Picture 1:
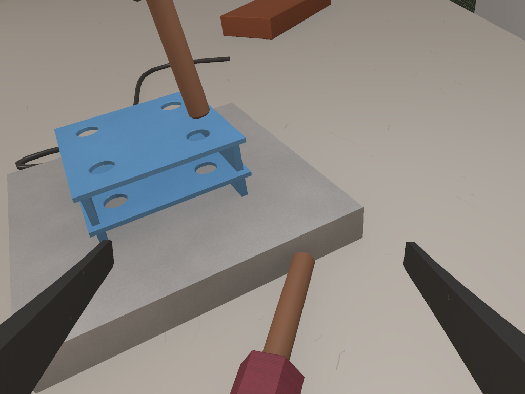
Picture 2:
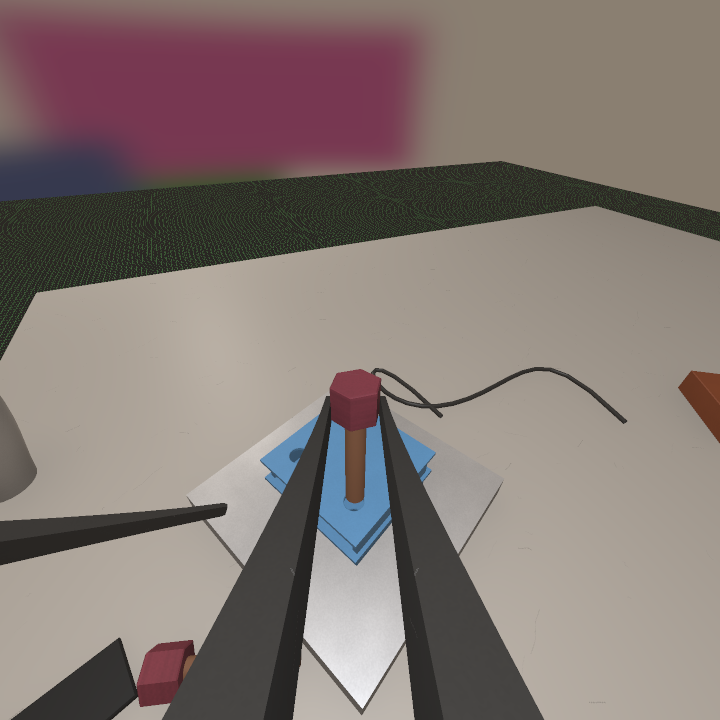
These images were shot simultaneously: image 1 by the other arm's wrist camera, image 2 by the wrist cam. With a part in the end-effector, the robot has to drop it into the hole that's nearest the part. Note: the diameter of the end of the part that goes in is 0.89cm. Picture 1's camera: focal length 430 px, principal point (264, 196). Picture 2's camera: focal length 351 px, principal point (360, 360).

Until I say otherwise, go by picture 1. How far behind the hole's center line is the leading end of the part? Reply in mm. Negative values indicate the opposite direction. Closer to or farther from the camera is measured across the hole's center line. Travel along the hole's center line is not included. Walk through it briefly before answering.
Picture 1: tip at (200, 115), hole at (198, 134)
Picture 2: tip at (354, 496), hole at (353, 501)
Let g be the gap along the axis, d the offset away from picture 1's camera, and s the offset to the right in picture 1
s ≈ 2.7 mm
In picture 1 it looks 7.4 mm out along the axis: 0.89 g + 0.45 d = 7.4
In picture 2 it looks 0.5 mm across the axis (right is positive): 0.83 d + 0.55 s = 0.5
Solving: g = 8.9 mm, d = -1.2 mm
=> -1.2
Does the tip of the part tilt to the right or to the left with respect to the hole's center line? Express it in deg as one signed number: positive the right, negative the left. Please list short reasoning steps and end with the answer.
Tip at (200, 115)
30 mm back along its center line: (173, 41)
If it were straight, that would be at (183, 40)
The difference has a component of 9.6 px to the left
At about 2.74 px/mm, that's 9.6 / 2.74 = 3.5 mm
Its tail end leans asin(3.5 / 30) = 7° that way, so its tip points to the right
=> 7
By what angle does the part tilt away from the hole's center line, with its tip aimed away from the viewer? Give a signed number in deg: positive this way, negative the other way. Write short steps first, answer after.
If it were straight, the part would be seen about 66° from end-on
It's seen about 71° from end-on
Its tail end leans 71 - 66 = 5° away from the viewer, so its tip points toward the viewer
=> -5
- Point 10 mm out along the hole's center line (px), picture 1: (192, 112)
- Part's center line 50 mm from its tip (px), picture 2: (355, 411)
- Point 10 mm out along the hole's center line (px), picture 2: (353, 489)
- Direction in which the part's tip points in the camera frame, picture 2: [-0.01, 0.86, 0.50]
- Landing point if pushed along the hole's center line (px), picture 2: (354, 506)
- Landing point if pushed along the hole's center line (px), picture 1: (204, 134)
